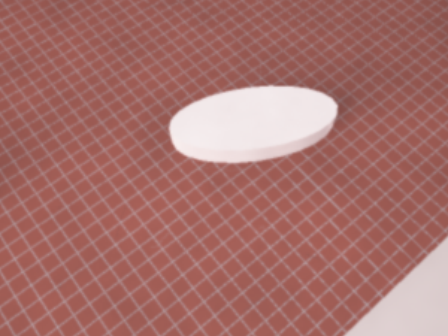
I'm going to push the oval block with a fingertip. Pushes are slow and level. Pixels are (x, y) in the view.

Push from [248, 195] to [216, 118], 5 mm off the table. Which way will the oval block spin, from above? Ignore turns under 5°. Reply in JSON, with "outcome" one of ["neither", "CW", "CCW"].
{"outcome": "CW"}
